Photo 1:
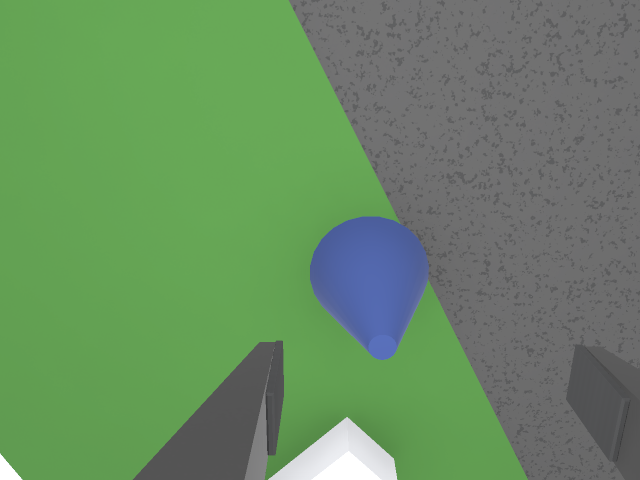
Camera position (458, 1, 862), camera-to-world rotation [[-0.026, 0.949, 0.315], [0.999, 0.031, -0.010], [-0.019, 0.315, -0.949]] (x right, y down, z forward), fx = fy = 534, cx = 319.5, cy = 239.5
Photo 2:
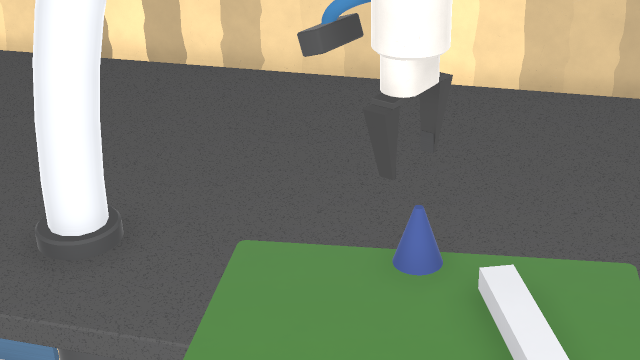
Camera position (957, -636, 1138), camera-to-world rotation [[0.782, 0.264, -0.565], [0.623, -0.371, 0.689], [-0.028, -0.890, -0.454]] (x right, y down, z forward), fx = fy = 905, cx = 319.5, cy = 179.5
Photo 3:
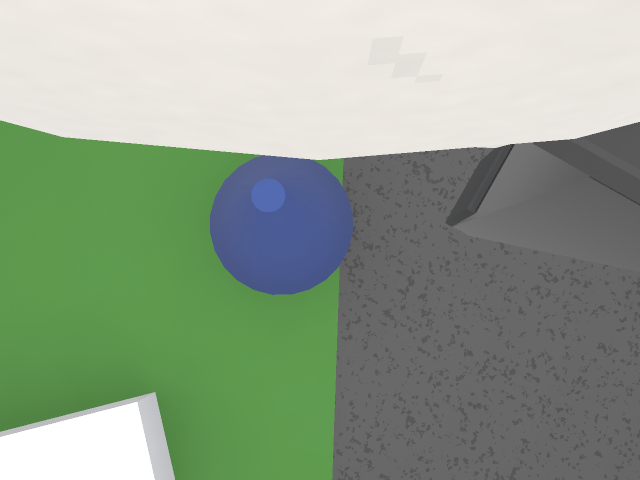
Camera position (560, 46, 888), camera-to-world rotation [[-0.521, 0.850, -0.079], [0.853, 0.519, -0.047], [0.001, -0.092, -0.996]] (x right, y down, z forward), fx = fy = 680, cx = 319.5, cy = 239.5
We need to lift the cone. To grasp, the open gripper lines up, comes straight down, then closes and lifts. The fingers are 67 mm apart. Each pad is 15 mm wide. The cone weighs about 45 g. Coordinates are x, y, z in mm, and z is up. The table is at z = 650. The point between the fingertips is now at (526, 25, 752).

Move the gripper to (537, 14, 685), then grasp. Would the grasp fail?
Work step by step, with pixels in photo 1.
Open fingertips: (267, 293) and (453, 296)
Their height above the table: 35 mm
Way in: clear.
The fingers overlap it by 27 mm from their tips.
Width at the pads: 26 mm
Once gripped, the pads press on it about 20° from head-on.
Weight: about 45 g
Center of mass: (372, 291), 5 mm horizontally from the middle of where it's gripped
The pads can hold that.
Answer: No.
